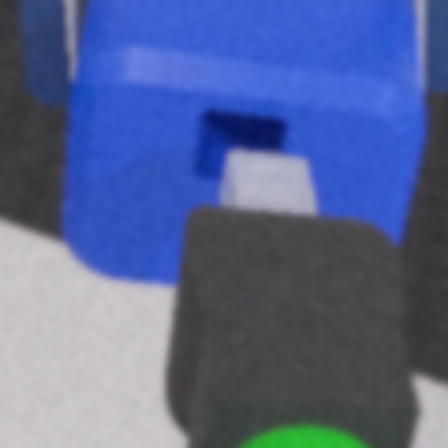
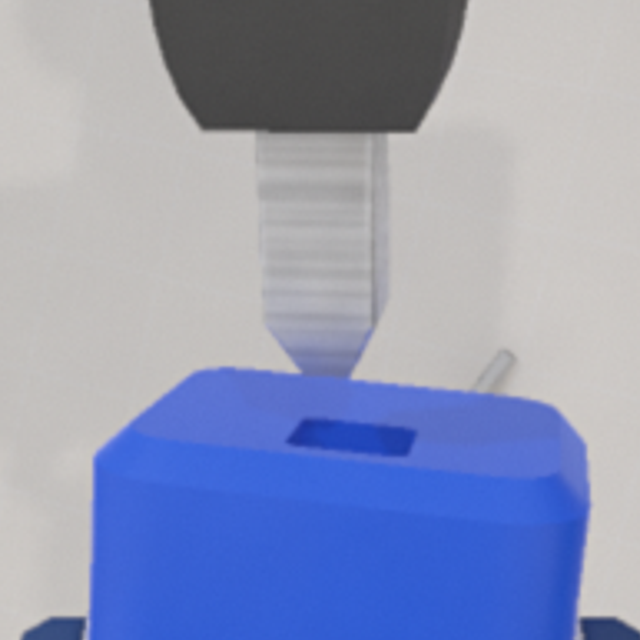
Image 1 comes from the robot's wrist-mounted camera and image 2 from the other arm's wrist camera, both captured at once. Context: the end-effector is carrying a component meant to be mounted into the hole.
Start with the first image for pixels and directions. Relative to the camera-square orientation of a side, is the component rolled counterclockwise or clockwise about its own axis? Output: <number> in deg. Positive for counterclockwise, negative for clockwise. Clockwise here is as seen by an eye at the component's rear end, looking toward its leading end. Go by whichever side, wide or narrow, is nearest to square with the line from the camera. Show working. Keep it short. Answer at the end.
Across its leading end, its midline runs from (242, 167) to (276, 170)
Square to the camera, that would run from (242, 171) to (276, 166)
So it's rolled about 15° clockwise
Answer: -15
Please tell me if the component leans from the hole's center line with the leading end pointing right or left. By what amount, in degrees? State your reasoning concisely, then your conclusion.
Leading end at (259, 168)
30 mm back along its center line: (284, 347)
If it were straight, that would be at (249, 390)
The difference has a component of 32.2 px right
At about 12.26 px/mm, that's 32.2 / 12.26 = 2.6 mm
Its rear end leans asin(2.6 / 30) = 5° that way, so its leading end points left
Answer: 5° left
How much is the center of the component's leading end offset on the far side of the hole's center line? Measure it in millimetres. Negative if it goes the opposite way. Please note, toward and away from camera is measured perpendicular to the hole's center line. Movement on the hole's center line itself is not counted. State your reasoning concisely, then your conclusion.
The first image: leading end at (259, 168), hole at (240, 148)
The second image: leading end at (330, 368), hole at (353, 436)
Let g be the gap along the axis, d the offset away from the first image's camera, and s the offset to the right in the first image
s ≈ 1.9 mm
In the first image it looks 1.8 mm out along the axis: 0.6 g + 0.8 d - 0.01 s = 1.8
In the second image it looks 4.6 mm out along the axis: 0.97 g + 0.25 d + 0.01 s = 4.6
Solving: g = 5.1 mm, d = -1.6 mm
Answer: -1.6
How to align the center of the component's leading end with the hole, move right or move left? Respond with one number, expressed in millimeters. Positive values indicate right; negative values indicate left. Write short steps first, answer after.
Leading end at (259, 168), hole at (240, 148)
Gap along the axis ≈ 5.1 mm
Pushed straight in, it lands at (260, 137)
Its miss has a component of 19.3 px right
Scale that way ≈ 10.11 px/mm
Offset = 19.3 / 10.11 = 1.9 mm
Answer: -1.9
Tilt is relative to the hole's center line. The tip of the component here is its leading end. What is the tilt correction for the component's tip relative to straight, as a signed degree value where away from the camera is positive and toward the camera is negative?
-9°
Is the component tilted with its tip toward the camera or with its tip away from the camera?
It's tilted 9° with its tip away from the camera.
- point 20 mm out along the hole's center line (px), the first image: (232, 281)
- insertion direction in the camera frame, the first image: [-0.02, -0.67, 0.74]
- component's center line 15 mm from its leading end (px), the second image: (323, 151)
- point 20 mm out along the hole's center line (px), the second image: (376, 149)
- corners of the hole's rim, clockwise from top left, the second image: (304, 416), (419, 429), (407, 458), (282, 444)
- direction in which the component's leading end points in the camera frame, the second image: [0.02, 0.91, 0.42]
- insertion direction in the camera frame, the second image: [-0.08, 0.96, 0.28]
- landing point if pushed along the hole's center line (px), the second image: (325, 439)
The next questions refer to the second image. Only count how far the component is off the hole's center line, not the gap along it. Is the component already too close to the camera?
Yes
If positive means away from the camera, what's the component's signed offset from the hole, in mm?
-1.4 mm
